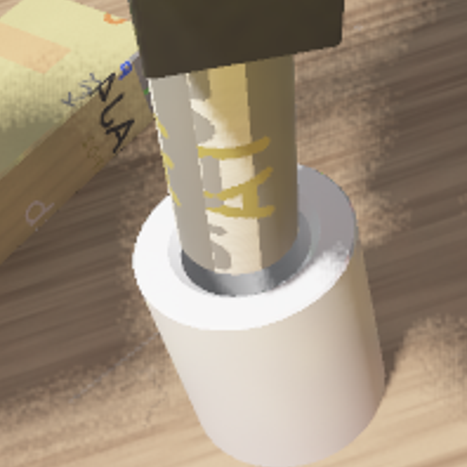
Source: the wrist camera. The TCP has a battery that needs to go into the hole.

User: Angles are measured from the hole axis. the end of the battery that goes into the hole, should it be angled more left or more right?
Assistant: right

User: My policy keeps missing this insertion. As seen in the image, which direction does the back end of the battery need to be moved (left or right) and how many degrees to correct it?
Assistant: Left, 7 degrees

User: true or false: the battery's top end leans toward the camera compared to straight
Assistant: true

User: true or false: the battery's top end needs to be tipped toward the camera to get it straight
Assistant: false

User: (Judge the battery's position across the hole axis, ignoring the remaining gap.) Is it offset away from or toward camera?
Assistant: Toward

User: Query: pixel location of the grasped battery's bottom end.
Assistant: [237, 226]

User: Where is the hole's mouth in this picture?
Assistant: [243, 237]

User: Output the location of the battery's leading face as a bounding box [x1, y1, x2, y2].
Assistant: [177, 180, 298, 276]

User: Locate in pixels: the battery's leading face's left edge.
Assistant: [178, 240]

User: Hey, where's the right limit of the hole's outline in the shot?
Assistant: [307, 217]

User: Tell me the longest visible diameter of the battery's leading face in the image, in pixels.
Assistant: 122 px

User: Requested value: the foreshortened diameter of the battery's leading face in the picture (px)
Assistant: 95 px

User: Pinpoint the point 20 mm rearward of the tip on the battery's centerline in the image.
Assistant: [224, 102]

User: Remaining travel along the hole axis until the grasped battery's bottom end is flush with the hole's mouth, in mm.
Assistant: 7.6 mm

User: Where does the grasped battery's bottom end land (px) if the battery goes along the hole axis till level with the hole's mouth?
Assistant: [251, 269]
